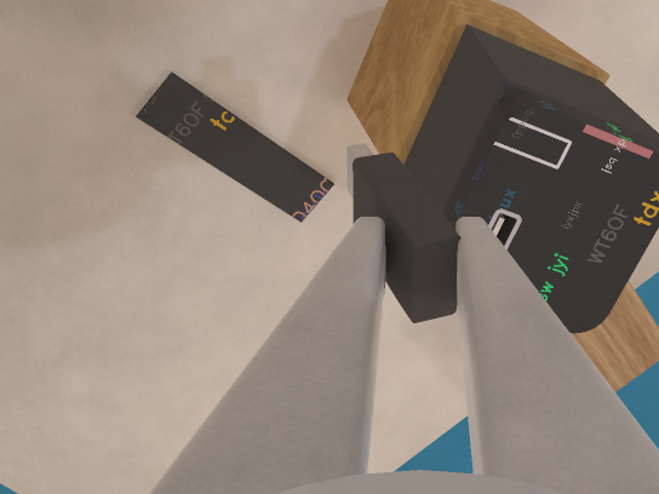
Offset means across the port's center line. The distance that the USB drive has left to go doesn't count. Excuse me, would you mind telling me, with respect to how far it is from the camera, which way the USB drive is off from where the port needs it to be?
Too near the camera
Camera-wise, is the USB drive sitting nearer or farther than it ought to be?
nearer
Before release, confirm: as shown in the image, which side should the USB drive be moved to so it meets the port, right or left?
Right
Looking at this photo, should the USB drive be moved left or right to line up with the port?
It should be moved right.
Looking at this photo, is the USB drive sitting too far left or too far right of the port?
It's sitting too far left.
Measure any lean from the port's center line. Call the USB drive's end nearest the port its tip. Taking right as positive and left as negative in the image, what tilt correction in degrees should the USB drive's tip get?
15°
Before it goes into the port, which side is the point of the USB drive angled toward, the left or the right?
It's angled toward the left.
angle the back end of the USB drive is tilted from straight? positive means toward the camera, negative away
-12°
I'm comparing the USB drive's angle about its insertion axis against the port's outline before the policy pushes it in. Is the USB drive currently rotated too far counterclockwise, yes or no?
Yes.
